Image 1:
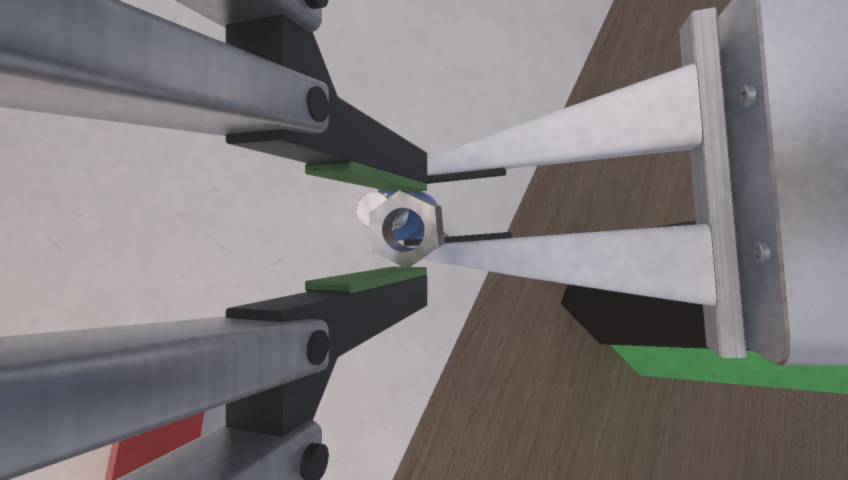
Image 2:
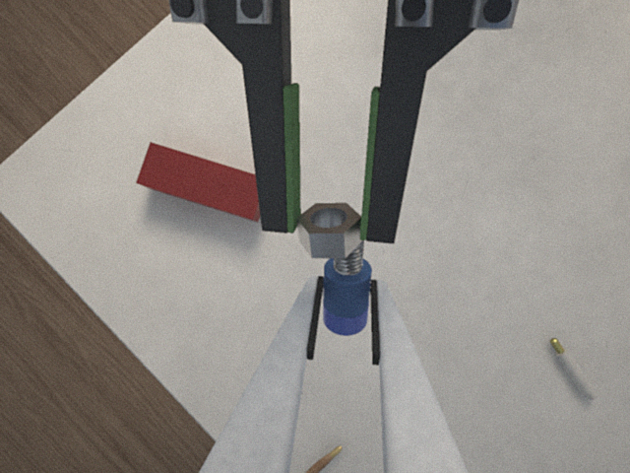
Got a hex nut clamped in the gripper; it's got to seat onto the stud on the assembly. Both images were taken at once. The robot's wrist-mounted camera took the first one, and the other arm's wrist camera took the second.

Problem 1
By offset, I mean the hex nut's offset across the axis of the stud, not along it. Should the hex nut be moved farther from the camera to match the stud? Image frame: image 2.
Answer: Yes
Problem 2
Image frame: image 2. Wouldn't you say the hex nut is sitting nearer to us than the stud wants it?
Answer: Yes
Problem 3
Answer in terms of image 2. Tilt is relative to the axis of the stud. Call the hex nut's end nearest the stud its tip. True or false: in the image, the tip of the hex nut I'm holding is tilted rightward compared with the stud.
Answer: True
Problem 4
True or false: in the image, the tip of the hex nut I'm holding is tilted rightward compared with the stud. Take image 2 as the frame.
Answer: True
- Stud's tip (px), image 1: x=373, y=209
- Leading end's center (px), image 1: x=412, y=227
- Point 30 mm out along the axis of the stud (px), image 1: x=319, y=202
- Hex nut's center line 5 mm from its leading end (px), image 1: x=406, y=228
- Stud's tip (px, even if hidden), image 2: x=350, y=226
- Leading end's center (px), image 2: x=330, y=241
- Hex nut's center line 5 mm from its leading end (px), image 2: x=329, y=227
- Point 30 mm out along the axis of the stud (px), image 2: x=355, y=132
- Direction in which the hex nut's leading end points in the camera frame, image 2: [0.08, 0.82, 0.57]
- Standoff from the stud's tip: 0.9 mm
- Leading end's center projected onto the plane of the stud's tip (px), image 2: x=330, y=244
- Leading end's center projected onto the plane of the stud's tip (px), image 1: x=412, y=227
